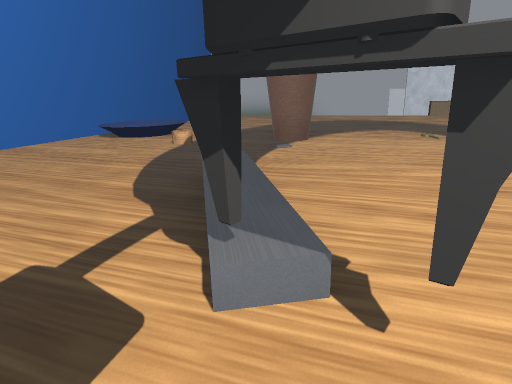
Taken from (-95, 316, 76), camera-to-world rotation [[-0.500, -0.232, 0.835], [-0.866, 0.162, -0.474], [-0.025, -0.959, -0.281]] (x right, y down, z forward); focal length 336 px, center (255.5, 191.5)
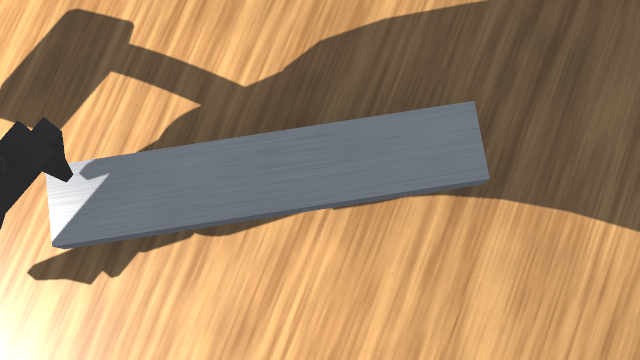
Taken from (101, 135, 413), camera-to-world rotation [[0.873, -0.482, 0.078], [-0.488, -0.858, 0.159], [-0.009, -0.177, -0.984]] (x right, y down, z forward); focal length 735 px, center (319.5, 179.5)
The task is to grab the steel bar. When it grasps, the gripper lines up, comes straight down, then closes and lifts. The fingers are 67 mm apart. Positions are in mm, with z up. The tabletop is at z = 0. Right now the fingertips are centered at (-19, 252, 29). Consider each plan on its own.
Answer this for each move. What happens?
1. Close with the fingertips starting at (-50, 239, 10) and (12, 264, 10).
A finger hits the steel bar on the way in.
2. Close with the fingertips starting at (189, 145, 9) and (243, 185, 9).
It slips out as the fingers close.
